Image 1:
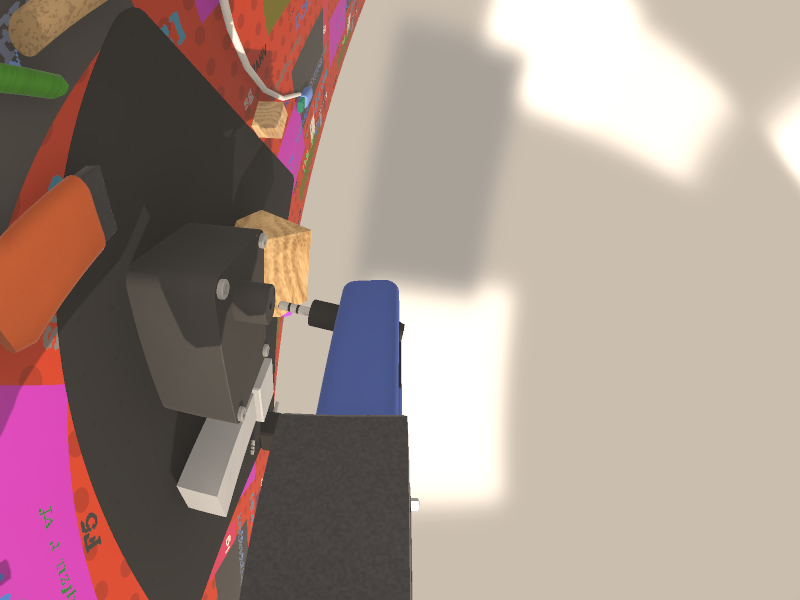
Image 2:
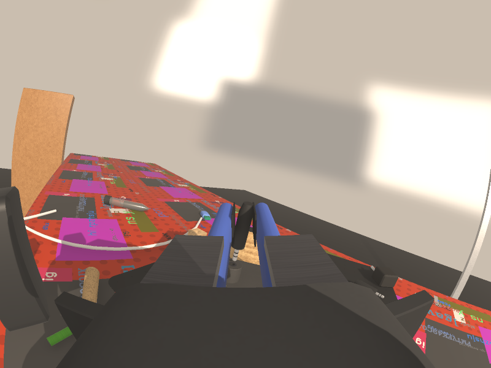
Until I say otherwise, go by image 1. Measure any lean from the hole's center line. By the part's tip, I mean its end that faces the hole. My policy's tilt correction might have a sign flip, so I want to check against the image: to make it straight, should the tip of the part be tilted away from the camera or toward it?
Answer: The tip should be tilted toward the camera.

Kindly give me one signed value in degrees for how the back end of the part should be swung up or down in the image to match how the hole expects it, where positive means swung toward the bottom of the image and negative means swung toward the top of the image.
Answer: -6°

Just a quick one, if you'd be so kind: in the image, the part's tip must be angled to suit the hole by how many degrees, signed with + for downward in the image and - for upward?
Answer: +6°

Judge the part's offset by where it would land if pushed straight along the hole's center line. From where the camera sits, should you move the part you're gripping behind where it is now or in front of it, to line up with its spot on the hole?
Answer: In front
